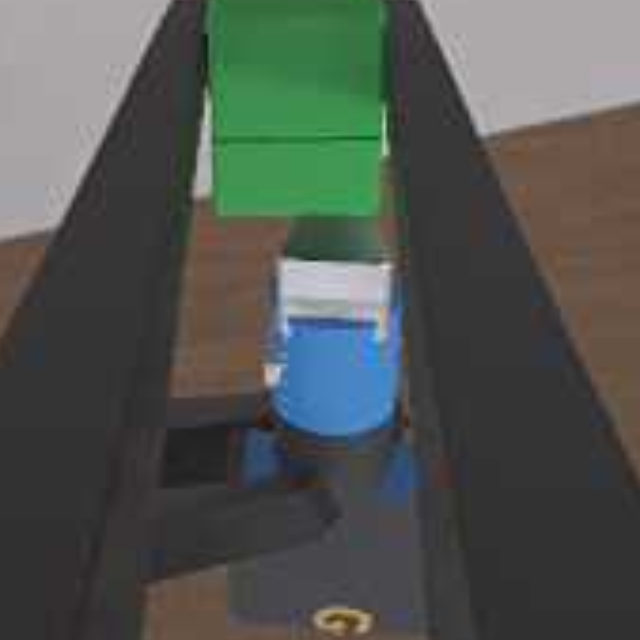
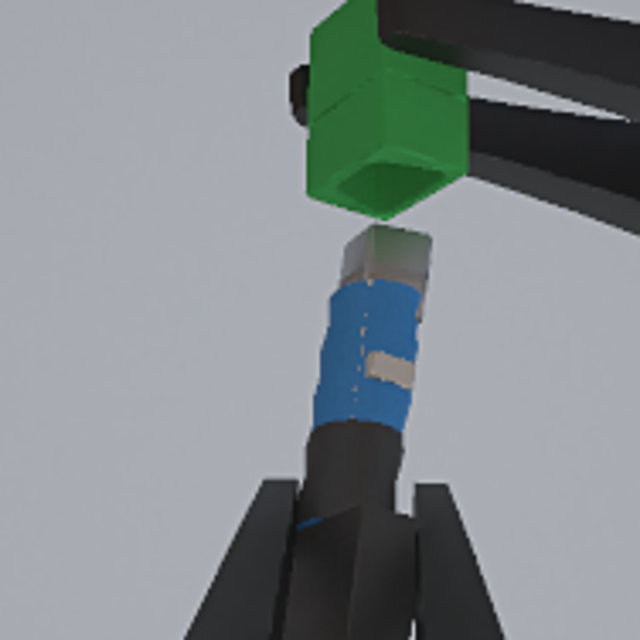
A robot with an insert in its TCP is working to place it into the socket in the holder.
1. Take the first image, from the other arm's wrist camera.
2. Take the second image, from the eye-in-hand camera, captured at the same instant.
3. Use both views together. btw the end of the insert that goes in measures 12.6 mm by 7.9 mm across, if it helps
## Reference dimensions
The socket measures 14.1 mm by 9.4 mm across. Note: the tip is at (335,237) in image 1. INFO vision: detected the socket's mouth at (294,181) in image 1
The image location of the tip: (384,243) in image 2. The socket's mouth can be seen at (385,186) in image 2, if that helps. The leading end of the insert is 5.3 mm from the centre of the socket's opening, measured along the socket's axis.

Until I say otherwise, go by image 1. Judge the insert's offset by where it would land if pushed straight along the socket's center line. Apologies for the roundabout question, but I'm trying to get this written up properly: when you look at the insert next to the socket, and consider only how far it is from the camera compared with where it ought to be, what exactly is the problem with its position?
It's too close to the camera
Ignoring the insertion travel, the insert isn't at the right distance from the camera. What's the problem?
It's too close to the camera.
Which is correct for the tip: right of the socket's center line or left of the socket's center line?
Right
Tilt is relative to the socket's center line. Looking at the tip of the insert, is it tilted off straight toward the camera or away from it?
Toward
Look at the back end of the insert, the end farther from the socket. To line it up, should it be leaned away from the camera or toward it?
Toward it
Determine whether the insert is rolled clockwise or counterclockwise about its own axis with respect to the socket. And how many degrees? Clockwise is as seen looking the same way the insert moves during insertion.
Counterclockwise, 7°
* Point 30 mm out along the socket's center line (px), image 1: (294,392)
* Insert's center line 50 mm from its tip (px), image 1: (332,521)
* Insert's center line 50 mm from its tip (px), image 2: (327,631)
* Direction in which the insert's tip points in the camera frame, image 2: [0.14, -0.94, 0.32]
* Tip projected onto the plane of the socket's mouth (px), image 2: (385,205)
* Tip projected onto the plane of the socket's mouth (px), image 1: (336,197)
